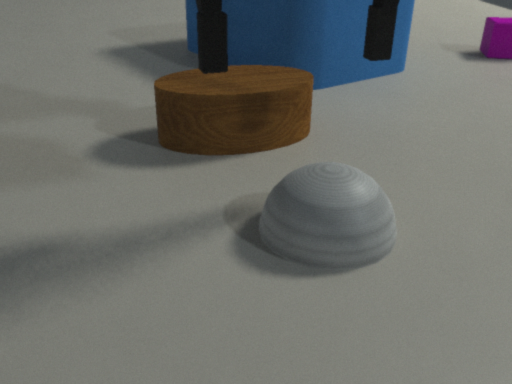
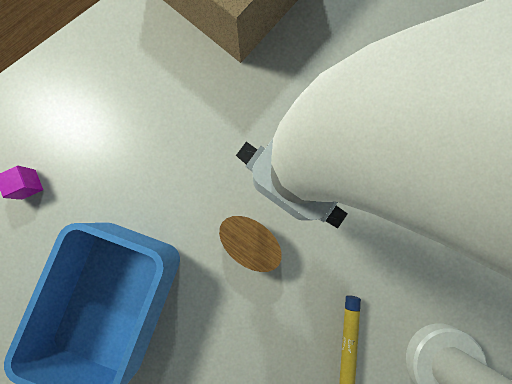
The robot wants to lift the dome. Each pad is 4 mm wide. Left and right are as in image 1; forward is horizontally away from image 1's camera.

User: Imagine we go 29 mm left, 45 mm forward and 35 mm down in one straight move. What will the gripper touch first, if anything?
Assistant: The oval wooden block
